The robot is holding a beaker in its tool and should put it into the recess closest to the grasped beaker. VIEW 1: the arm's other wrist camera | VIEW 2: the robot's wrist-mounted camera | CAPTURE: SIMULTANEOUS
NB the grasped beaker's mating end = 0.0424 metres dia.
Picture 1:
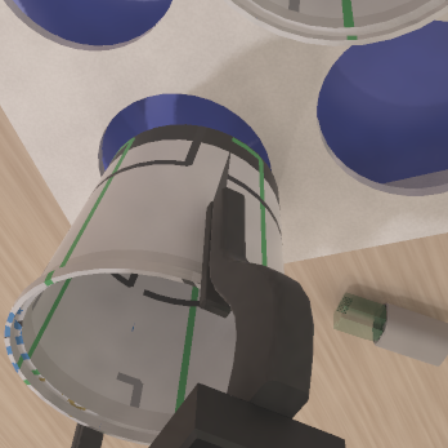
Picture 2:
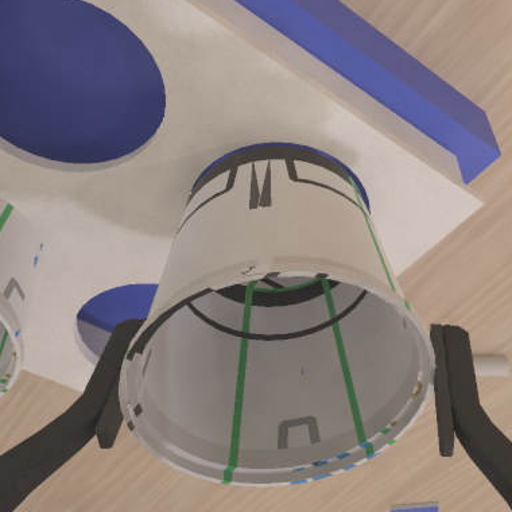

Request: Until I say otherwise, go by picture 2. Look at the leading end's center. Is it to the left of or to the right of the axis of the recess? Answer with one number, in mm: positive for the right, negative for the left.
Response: -1
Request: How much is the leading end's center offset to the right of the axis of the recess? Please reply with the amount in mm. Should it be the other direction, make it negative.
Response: -1
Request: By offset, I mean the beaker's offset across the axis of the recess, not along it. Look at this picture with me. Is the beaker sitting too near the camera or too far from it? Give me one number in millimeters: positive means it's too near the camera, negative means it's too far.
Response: +4 mm
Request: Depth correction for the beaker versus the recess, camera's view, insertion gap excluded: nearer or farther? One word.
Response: farther
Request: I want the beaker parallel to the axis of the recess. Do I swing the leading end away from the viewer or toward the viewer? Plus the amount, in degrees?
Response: Toward, 5 degrees
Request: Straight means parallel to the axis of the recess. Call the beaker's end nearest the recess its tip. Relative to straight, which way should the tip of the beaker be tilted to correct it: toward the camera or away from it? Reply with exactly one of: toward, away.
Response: toward
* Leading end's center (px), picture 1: (192, 194)
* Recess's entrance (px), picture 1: (183, 172)
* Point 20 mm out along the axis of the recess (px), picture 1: (165, 222)
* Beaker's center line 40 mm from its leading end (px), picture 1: (157, 335)
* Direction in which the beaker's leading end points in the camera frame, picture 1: [0.13, -0.56, 0.82]
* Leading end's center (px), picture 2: (275, 221)
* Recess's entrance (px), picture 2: (279, 215)
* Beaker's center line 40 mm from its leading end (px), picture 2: (281, 356)
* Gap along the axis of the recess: 7 mm
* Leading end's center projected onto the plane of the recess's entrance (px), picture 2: (277, 203)
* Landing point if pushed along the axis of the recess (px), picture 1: (197, 178)
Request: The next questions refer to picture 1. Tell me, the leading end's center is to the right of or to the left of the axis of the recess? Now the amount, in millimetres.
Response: Right, 4 mm
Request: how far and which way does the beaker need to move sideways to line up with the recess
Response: 4 mm left
